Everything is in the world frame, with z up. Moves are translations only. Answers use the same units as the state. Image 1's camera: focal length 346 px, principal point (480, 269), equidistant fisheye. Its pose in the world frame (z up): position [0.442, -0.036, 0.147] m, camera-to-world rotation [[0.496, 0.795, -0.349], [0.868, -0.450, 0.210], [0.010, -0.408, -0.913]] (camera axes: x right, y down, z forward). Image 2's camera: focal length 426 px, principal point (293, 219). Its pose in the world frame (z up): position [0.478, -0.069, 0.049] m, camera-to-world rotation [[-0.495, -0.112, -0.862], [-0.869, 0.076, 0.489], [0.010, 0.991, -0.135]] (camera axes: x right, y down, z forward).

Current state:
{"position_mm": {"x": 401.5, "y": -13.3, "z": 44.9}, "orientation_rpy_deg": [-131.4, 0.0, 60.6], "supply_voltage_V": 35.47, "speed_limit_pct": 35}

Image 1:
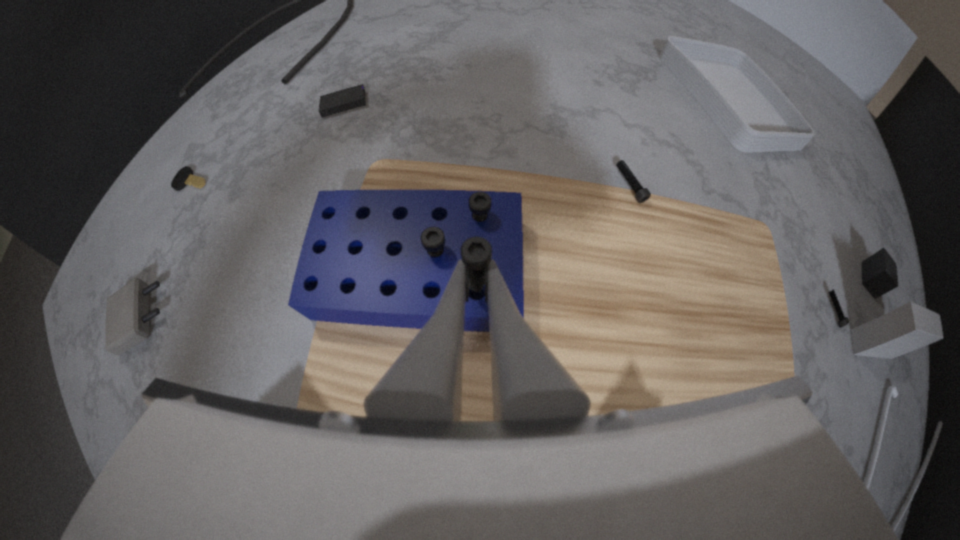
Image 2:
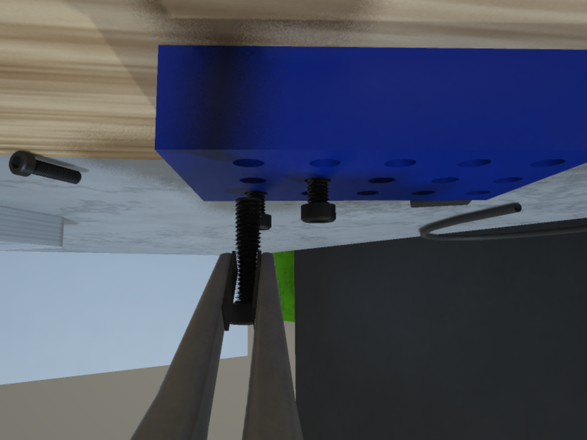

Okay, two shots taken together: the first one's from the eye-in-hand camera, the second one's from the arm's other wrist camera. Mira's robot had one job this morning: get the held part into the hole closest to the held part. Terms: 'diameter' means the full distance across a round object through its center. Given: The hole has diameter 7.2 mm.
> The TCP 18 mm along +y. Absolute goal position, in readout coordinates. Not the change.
{"x": 401.5, "y": 4.7, "z": 44.9}
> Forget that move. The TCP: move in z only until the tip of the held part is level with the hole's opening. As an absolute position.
{"x": 401.5, "y": -13.3, "z": 36.5}
